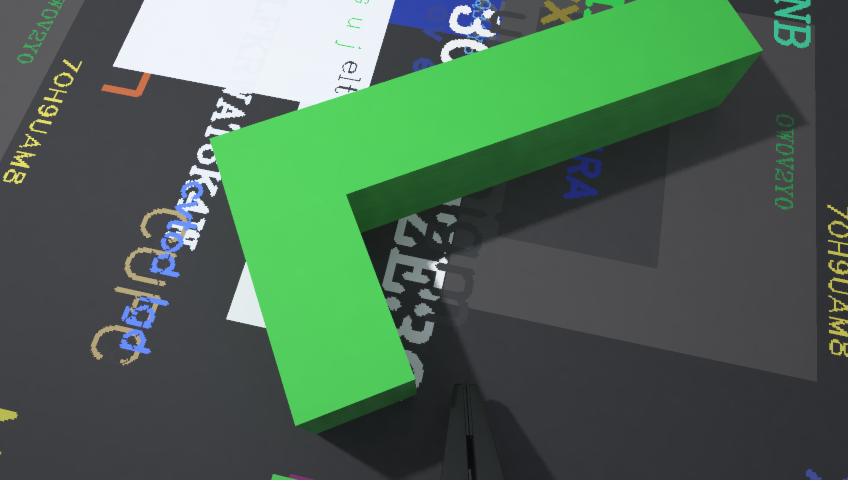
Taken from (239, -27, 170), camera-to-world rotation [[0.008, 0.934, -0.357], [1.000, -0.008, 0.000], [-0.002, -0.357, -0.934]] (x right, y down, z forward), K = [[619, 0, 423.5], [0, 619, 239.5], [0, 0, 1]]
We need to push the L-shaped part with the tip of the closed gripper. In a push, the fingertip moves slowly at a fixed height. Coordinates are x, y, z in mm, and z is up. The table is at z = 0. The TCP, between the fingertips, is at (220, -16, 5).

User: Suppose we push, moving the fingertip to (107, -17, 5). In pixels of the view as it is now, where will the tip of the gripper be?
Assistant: (450, 42)

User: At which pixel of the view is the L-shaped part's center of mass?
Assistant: (453, 164)

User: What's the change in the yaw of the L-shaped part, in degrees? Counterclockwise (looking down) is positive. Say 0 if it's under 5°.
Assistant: 0

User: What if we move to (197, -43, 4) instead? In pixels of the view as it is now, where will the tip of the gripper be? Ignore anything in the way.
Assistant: (362, 314)
